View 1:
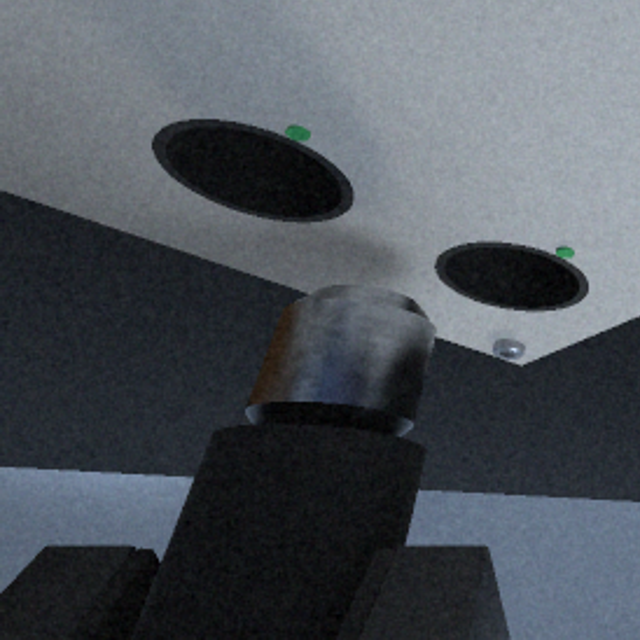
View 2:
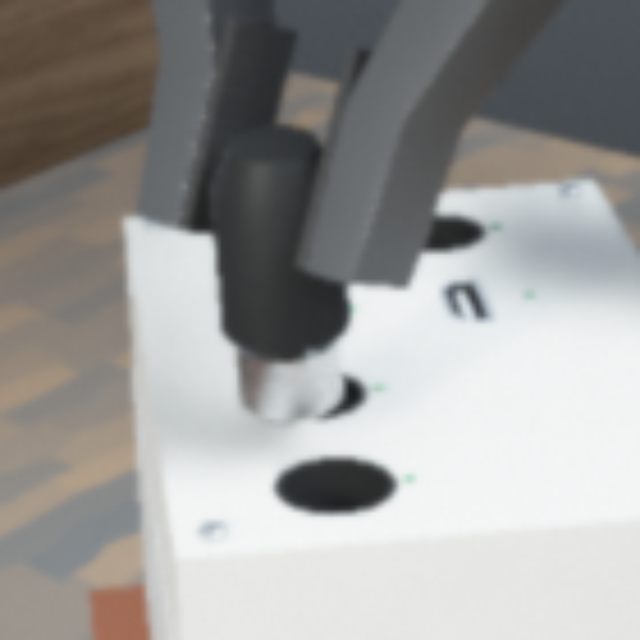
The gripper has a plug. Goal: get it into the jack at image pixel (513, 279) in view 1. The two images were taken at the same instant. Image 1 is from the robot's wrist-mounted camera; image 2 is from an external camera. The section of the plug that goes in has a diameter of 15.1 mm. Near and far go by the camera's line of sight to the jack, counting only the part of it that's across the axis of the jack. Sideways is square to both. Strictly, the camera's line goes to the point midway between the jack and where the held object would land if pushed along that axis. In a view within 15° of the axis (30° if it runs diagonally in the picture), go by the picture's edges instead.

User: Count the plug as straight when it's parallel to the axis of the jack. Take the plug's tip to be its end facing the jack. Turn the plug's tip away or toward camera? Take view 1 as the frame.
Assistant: away
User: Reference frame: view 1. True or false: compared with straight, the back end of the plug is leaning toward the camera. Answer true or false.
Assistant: false
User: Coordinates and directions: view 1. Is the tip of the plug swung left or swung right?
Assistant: It's swung left.
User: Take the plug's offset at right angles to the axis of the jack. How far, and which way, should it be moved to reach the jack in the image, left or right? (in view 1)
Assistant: 14.2 mm right
